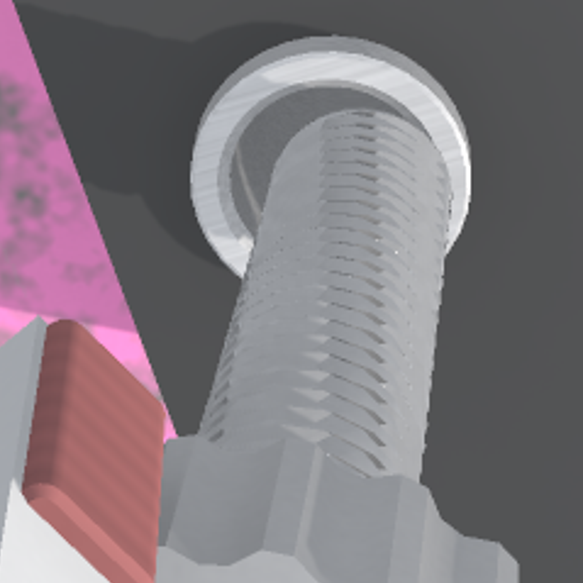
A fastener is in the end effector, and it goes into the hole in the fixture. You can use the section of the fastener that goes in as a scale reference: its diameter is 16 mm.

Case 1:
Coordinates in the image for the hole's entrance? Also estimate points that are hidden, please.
[329, 184]
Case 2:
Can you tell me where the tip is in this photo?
[362, 188]
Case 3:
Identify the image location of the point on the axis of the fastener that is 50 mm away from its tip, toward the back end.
[311, 438]
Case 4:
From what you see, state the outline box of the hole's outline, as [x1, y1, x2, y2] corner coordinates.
[229, 90, 430, 274]
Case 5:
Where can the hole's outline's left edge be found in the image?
[229, 179]
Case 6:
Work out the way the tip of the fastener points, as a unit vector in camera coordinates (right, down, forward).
[0.22, -0.34, 0.92]
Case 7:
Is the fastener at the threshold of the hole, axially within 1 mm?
yes
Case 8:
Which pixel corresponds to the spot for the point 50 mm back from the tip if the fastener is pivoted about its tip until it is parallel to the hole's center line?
[354, 454]
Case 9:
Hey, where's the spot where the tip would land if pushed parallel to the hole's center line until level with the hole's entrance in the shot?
[362, 185]
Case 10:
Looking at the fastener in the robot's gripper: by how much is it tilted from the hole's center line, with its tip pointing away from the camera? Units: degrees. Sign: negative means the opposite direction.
+1.2
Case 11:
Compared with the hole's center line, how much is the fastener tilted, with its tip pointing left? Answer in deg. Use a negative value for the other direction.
-3.5
